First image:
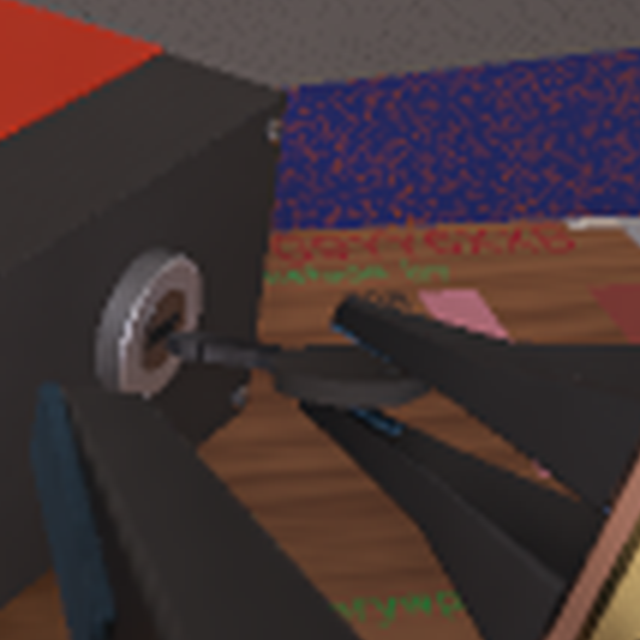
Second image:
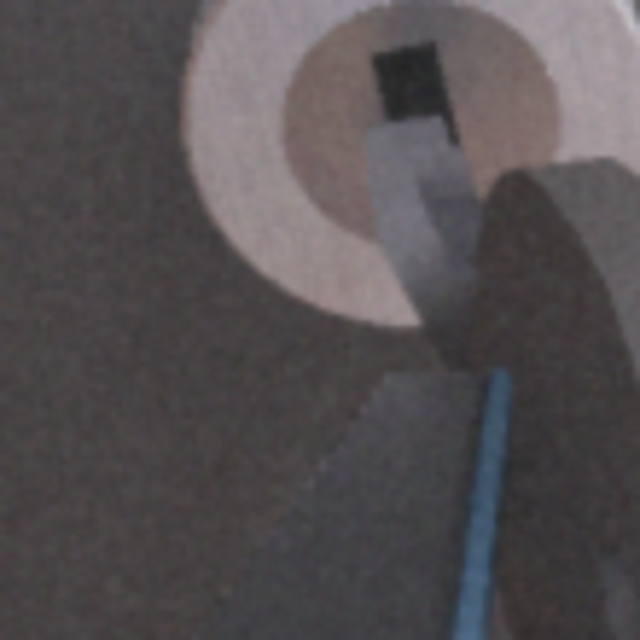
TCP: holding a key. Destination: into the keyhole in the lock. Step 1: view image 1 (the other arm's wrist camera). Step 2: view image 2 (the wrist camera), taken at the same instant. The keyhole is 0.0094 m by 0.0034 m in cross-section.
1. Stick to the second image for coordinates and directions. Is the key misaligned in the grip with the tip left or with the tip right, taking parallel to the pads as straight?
left
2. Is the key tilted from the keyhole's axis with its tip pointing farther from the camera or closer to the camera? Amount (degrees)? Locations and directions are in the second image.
farther, 2°
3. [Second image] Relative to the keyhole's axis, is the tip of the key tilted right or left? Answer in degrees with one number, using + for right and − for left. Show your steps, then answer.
Tip at (392, 151)
30 mm back along its center line: (568, 432)
If it were straight, that would be at (409, 480)
The difference has a component of 161.6 px right
At about 24.96 px/mm, that's 161.6 / 24.96 = 6.5 mm
Its back end leans asin(6.5 / 30) = 13° that way, so its tip points left
=> -13
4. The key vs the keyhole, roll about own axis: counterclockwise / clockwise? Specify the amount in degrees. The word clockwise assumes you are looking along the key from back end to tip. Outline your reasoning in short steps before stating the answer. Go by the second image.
Across its tip, its midline runs from (366, 154) to (418, 148)
Matched to the keyhole, that would run from (367, 159) to (417, 143)
So it's rolled about 13° clockwise
=> clockwise, 13°
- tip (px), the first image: (170, 341)
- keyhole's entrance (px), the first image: (163, 330)
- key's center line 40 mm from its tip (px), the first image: (382, 380)
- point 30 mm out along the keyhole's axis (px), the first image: (318, 395)
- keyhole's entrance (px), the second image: (422, 127)
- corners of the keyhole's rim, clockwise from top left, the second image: (369, 54), (434, 40), (474, 197), (411, 210)
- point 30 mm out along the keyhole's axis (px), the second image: (448, 445)
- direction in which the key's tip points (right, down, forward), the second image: [-0.33, -0.41, 0.85]
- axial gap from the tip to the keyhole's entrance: 1.4 mm
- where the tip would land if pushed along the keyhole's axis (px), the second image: (392, 139)
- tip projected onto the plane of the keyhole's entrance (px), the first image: (163, 338)
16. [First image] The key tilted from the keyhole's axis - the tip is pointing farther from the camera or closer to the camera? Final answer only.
farther
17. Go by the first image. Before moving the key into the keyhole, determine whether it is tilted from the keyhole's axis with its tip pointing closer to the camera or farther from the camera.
farther
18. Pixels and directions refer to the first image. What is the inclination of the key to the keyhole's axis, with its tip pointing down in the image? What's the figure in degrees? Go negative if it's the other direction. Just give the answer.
10
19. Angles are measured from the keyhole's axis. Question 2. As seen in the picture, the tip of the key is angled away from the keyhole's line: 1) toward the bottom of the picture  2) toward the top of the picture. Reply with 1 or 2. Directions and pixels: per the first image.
1
